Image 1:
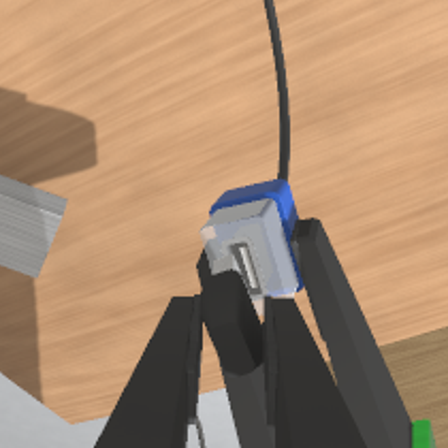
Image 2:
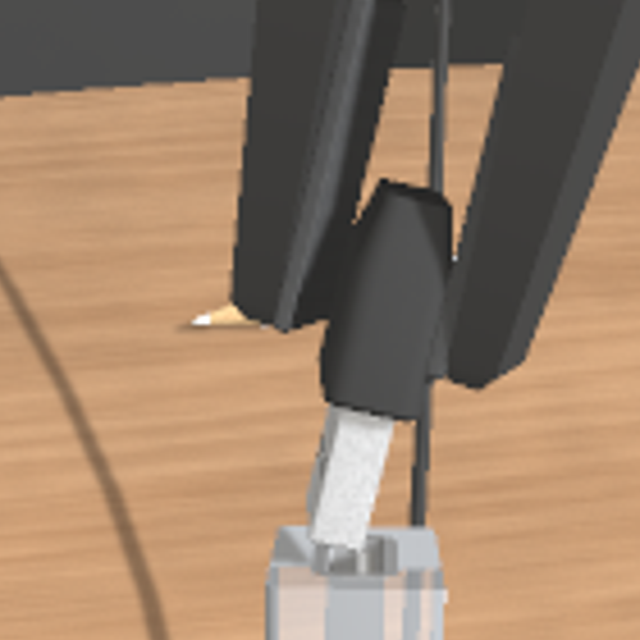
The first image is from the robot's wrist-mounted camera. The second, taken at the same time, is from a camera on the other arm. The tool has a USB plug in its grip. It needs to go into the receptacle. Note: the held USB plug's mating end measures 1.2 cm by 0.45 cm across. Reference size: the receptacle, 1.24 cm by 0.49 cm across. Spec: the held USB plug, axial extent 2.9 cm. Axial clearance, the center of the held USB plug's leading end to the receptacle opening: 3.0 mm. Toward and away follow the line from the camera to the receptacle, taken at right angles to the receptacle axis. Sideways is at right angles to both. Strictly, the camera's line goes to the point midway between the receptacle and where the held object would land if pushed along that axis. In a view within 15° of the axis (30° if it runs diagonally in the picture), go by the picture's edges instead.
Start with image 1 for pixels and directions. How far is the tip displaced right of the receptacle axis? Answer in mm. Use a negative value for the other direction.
-0.8
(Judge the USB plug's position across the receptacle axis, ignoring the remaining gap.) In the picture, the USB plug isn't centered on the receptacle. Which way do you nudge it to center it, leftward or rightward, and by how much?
Rightward, 0.8 mm
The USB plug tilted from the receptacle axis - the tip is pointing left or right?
left
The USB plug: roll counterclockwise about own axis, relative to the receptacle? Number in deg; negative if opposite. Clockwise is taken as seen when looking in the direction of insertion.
+4
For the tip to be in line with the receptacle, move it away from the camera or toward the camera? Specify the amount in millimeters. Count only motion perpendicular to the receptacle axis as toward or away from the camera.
toward, 2.1 mm
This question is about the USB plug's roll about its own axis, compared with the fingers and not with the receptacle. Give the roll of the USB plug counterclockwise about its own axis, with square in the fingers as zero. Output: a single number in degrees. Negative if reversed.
+21
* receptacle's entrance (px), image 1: (244,269)
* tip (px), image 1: (233,280)
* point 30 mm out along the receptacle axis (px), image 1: (205,333)
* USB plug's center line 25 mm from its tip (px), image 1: (232,339)
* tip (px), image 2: (332,524)
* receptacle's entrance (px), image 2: (355,555)
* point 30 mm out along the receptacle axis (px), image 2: (361,206)
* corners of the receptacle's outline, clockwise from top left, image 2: (329,538), (383,539), (384,574), (326,573)
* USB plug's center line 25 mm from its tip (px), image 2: (403,241)
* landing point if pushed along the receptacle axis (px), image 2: (332,557)
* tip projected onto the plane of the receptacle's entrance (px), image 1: (236,275)
